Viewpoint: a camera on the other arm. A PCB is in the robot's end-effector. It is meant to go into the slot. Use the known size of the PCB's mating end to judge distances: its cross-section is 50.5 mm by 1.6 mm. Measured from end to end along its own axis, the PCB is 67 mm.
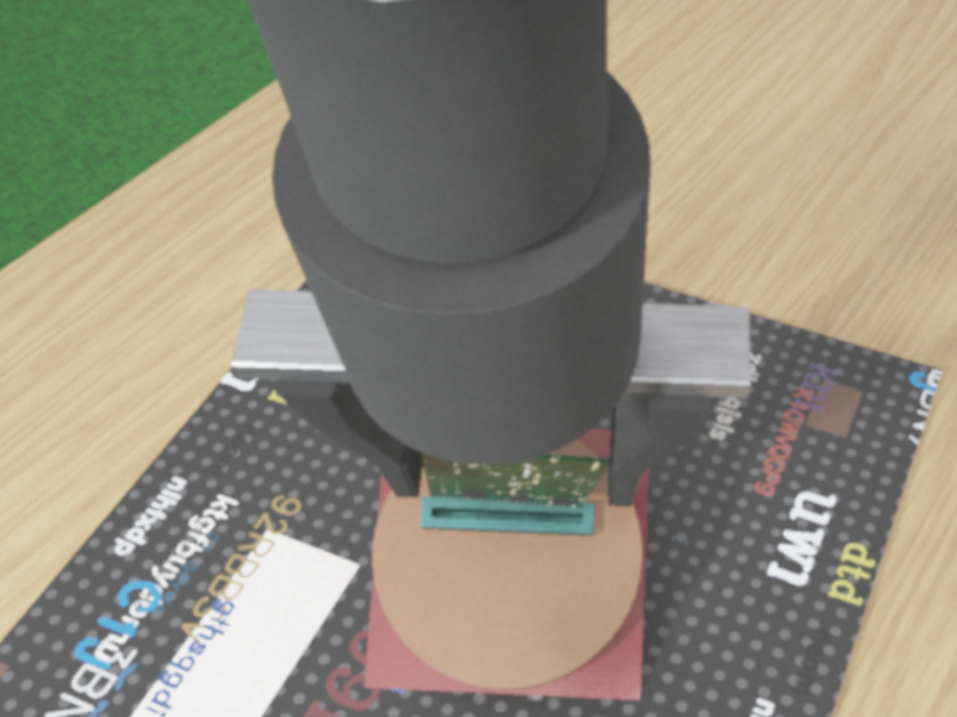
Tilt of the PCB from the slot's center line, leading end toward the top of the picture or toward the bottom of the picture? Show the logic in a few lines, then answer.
Leading end at (507, 500)
50 mm back along its center line: (513, 467)
If it were straight, that would be at (487, 461)
The difference has a component of 5.4 px toward the bottom of the picture
At about 3.44 px/mm, that's 5.4 / 3.44 = 1.6 mm
Its back end leans asin(1.6 / 50) = 2° that way, so its leading end points toward the top of the picture
=> Up
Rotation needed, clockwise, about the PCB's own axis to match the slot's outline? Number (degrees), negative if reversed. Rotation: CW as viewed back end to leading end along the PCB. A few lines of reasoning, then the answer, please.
Across its leading end, its midline runs from (432, 495) to (580, 505)
Matched to the slot, that would run from (432, 495) to (580, 505)
So it's rolled about 0°
=> 0
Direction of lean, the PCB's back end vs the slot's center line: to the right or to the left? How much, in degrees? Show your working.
Leading end at (507, 500)
50 mm back along its center line: (513, 467)
If it were straight, that would be at (487, 461)
The difference has a component of 26.1 px to the right
At about 3.53 px/mm, that's 26.1 / 3.53 = 7.4 mm
Its back end leans asin(7.4 / 50) = 9° that way, so its leading end points to the left
=> Right, 9°
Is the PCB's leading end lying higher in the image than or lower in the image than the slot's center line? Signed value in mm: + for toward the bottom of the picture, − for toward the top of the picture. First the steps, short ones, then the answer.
Leading end at (507, 500), slot at (507, 515)
Gap along the axis ≈ 11.3 mm
Pushed straight in, it lands at (510, 507)
Its miss has a component of 7.4 px toward the top of the picture
Scale that way ≈ 2.84 px/mm
Offset = 7.4 / 2.84 = 2.6 mm
=> -2.6
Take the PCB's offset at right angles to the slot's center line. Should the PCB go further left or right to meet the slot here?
left
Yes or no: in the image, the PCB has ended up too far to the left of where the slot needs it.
No
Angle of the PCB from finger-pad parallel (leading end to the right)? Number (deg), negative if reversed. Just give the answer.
-9
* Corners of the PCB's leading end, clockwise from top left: (432, 492), (580, 503), (580, 508), (432, 497)
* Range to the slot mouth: 33.4 cm
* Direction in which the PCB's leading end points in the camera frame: [-0.13, 0.12, 0.98]
